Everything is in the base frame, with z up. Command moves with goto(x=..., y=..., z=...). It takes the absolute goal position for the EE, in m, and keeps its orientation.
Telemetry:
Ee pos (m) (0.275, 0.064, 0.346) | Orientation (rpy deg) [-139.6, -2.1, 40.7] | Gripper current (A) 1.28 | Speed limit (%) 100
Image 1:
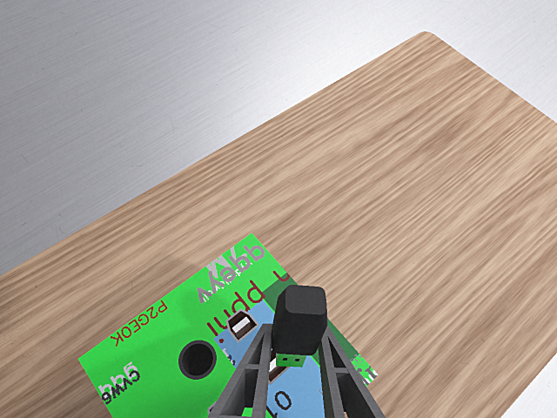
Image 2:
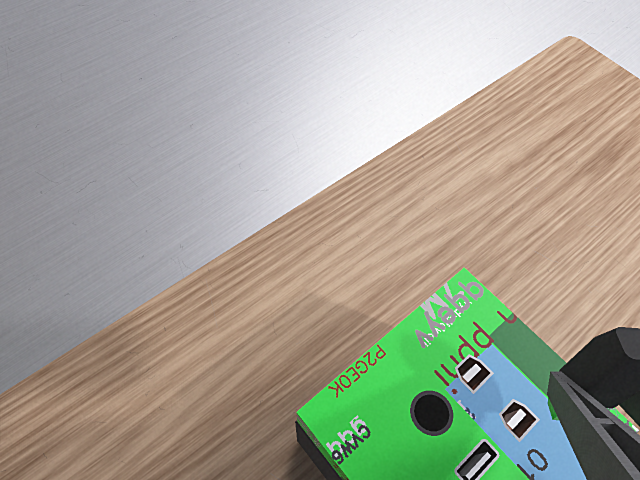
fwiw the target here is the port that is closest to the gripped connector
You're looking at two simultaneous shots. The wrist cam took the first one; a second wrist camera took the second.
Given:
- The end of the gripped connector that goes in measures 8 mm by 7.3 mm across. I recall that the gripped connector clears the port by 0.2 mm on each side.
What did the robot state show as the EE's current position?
(0.275, 0.064, 0.346)
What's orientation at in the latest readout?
[-139.6, -2.1, 40.7]
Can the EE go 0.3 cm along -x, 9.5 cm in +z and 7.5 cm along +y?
goto(x=0.272, y=0.139, z=0.441)
